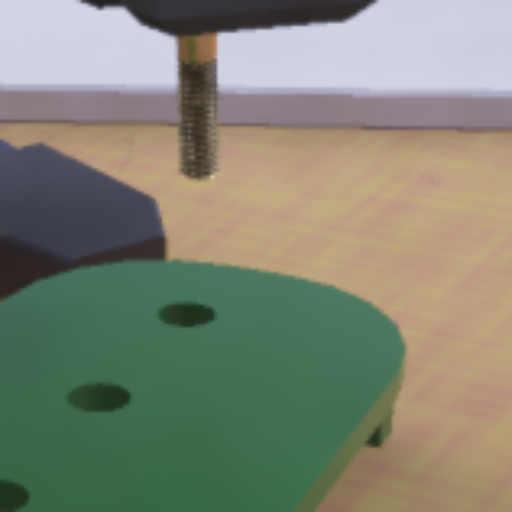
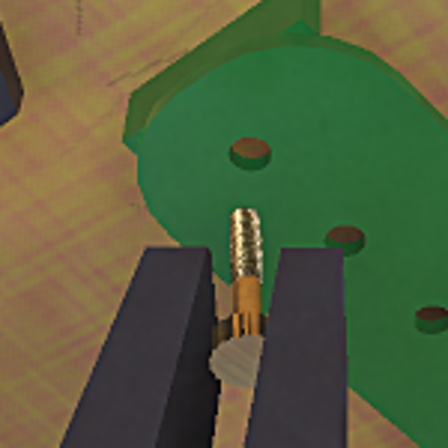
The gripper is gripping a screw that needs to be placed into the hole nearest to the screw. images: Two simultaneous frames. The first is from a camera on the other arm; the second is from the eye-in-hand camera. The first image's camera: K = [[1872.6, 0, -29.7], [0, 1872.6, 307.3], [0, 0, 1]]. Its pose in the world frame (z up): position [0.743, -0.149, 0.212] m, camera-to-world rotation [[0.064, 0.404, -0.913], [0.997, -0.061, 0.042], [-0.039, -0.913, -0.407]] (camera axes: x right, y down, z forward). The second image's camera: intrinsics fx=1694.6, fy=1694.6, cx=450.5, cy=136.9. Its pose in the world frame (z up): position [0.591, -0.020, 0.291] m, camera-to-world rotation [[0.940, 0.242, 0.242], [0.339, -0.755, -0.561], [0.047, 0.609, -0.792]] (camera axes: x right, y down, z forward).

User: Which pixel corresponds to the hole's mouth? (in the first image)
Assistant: (186, 314)

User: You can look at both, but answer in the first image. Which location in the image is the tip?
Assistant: (199, 172)

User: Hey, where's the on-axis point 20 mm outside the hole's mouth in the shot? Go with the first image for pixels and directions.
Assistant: (188, 60)

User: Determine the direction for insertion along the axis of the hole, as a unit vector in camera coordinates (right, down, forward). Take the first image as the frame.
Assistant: [0.04, 0.91, 0.41]

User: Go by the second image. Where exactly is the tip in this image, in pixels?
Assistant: (244, 217)

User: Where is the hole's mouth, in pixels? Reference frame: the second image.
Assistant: (250, 154)

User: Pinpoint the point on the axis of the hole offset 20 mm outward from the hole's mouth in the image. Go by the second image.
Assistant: (240, 285)

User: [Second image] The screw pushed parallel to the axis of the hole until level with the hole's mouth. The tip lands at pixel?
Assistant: (250, 146)

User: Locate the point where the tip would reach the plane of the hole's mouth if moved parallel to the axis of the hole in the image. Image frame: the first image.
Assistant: (197, 312)

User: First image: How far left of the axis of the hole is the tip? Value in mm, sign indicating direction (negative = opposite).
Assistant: -0.9

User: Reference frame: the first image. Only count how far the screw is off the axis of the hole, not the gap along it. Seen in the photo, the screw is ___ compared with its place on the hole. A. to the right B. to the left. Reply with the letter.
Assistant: A

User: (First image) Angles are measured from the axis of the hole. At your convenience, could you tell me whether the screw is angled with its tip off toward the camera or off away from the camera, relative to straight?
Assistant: Away

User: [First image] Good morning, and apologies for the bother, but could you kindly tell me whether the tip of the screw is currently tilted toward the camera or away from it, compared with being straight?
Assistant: Away

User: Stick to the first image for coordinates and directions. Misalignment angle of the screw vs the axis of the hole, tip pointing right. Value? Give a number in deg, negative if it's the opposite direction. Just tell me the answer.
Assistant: 1.9

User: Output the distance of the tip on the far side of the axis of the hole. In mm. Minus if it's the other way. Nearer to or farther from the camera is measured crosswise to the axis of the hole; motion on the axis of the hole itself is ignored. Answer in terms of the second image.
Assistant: -1.0
